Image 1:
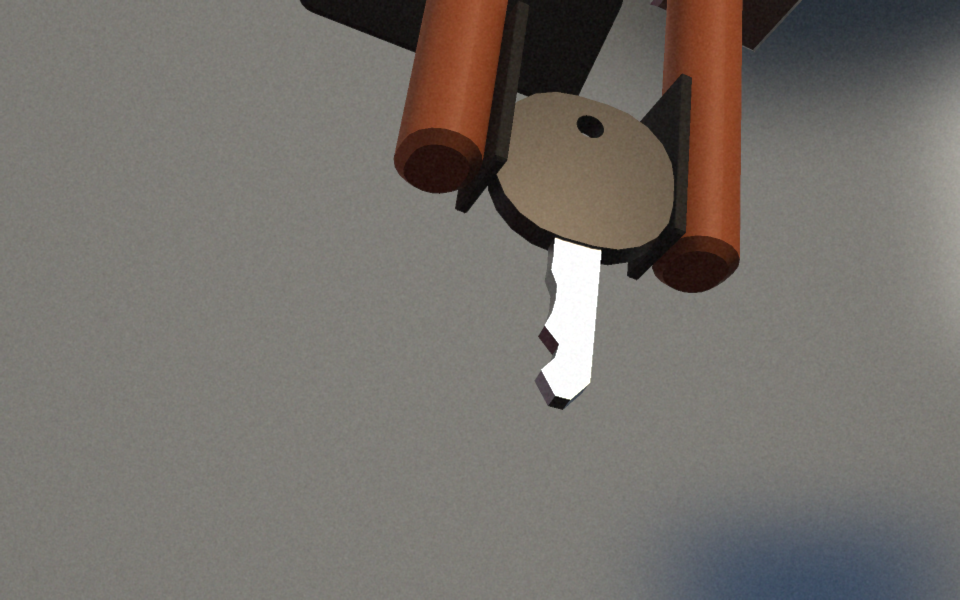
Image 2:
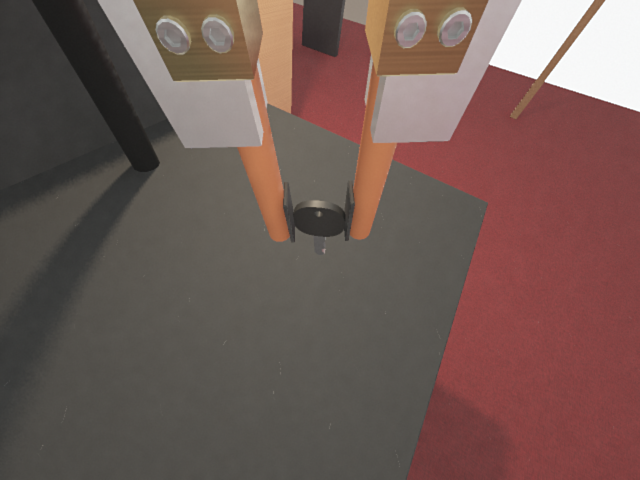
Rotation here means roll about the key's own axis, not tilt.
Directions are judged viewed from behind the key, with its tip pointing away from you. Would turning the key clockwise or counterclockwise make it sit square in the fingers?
counterclockwise
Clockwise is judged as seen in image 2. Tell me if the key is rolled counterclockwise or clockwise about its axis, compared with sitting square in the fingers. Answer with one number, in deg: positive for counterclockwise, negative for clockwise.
-9
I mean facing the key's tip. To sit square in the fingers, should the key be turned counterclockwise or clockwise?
clockwise
